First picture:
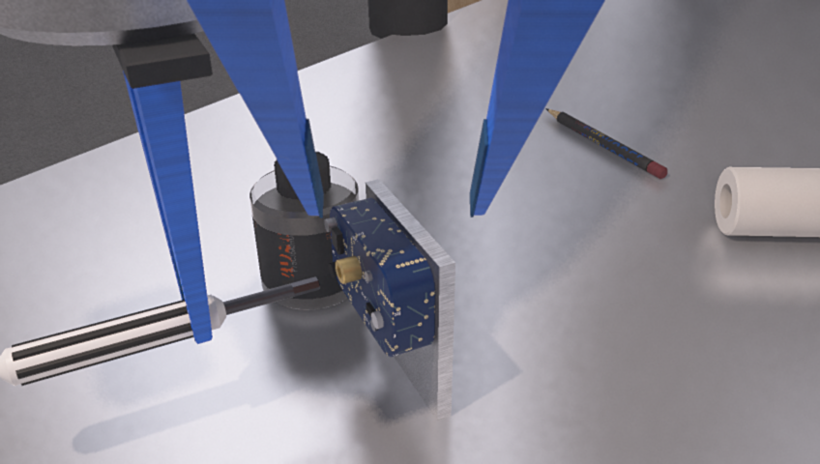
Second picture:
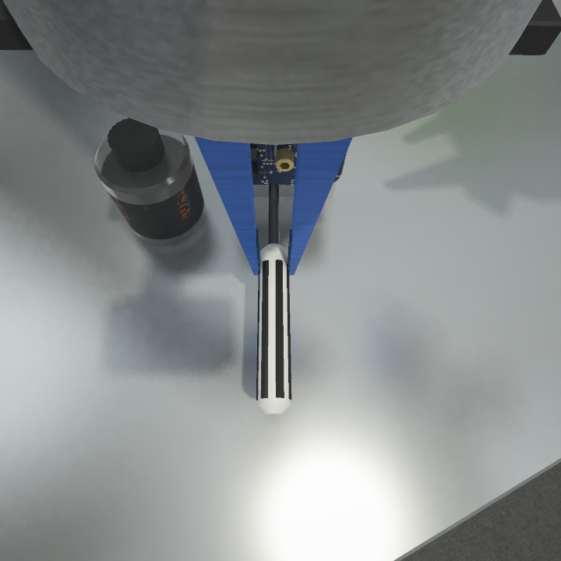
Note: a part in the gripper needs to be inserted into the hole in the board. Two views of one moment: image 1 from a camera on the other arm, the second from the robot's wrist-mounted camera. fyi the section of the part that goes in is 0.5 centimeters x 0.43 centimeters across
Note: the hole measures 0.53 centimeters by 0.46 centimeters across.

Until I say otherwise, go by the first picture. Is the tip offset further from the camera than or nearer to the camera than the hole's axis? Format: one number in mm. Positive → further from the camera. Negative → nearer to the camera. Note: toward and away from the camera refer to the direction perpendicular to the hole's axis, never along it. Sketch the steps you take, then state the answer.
The first picture: tip at [318, 283], hole at [339, 272]
The second picture: tip at [273, 185], hole at [284, 165]
Let g be the gap along the axis, d the offset away from the first picture's camera, and s the offset downward in the first picture
s ≈ 1.7 mm
In the first picture it looks 8.5 mm out along the axis: 0.97 g + 0.26 d = 8.5
In the second picture it looks -5.6 mm across the axis (right is positive): -0.82 d + 0.57 s = -5.6
Solving: g = 6.6 mm, d = 8.0 mm
Answer: +8.0
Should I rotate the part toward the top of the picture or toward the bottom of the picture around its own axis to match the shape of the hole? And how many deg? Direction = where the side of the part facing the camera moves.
0°
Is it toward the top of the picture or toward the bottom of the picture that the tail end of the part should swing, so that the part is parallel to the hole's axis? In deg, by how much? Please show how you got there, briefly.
Tip at [318, 283]
50 mm back along its center line: [181, 320]
If it were straight, that would be at [181, 320]
The difference has a component of 0.0 px toward the top of the picture
At about 2.89 px/mm, that's 0.0 / 2.89 = 0.0 mm
Its tail end leans asin(0.0 / 50) = 0° that way
Answer: 0°
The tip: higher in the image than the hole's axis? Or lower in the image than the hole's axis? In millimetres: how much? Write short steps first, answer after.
Tip at [318, 283], hole at [339, 272]
Gap along the axis ≈ 6.7 mm
Pushed straight in, it lands at [335, 278]
Its miss has a component of 4.8 px toward the bottom of the picture
Scale that way ≈ 2.72 px/mm
Offset = 4.8 / 2.72 = 1.8 mm
Answer: 1.8 mm lower
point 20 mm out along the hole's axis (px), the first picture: [286, 286]
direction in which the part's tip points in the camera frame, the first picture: [0.90, -0.24, 0.36]
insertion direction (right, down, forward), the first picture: [0.90, -0.24, 0.36]
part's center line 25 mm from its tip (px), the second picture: [273, 228]
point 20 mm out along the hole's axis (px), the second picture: [285, 199]
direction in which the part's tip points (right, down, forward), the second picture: [-0.01, -0.91, 0.41]
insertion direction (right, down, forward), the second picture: [-0.01, -0.91, 0.41]
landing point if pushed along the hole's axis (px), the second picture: [273, 174]
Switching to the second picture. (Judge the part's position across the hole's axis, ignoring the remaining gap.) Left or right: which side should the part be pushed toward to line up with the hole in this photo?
right
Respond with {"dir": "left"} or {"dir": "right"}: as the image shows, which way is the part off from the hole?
{"dir": "left"}
